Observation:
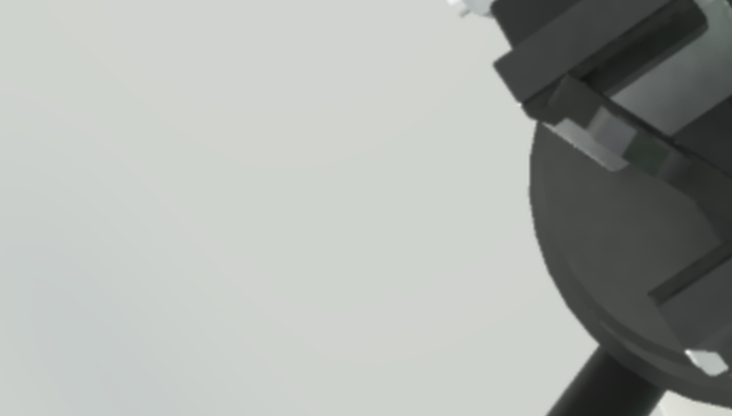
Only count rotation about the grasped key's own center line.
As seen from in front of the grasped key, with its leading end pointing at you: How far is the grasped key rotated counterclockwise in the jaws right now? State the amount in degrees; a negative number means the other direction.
23
